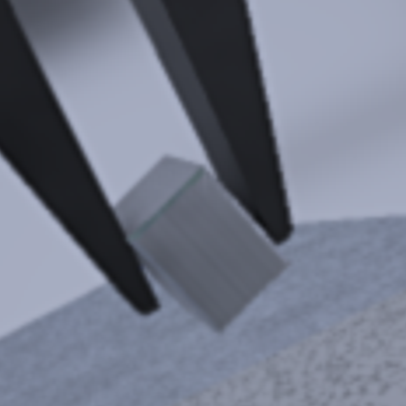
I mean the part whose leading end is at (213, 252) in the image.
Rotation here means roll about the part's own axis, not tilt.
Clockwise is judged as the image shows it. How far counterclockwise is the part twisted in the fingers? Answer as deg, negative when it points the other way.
17
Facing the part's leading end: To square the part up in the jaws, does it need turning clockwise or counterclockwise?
Clockwise
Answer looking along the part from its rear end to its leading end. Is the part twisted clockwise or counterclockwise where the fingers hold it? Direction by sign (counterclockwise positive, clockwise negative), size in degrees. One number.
-17
